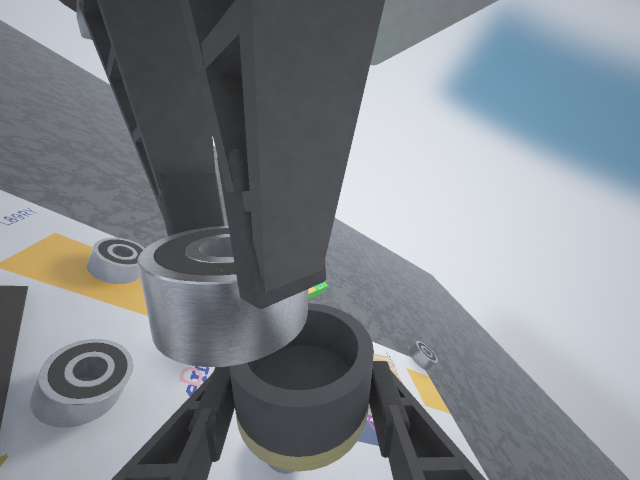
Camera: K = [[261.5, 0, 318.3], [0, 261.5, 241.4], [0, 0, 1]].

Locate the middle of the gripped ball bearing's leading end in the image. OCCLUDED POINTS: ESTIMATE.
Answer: [235, 311]

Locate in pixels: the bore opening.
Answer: [302, 341]

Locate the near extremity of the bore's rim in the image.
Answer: [311, 389]

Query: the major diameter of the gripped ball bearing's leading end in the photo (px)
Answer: 158 px

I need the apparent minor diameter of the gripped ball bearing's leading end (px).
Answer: 84 px

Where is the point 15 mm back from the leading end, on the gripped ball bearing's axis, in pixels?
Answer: [232, 254]

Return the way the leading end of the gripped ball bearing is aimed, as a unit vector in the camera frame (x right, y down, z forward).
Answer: [-0.05, 0.95, 0.32]

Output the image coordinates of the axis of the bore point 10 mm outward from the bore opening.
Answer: [302, 315]

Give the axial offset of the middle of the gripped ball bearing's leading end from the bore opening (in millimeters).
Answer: 21.3 mm

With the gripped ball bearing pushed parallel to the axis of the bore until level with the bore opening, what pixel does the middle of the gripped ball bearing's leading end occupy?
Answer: [243, 378]

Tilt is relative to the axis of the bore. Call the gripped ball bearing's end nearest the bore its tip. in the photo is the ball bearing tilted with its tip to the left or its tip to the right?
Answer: left

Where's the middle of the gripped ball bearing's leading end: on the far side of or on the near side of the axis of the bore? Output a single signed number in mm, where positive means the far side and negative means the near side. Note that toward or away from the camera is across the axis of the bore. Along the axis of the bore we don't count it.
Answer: -11.3

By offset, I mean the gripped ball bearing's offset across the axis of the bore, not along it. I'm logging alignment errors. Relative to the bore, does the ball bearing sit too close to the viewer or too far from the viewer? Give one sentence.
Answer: It sits too close to the viewer.
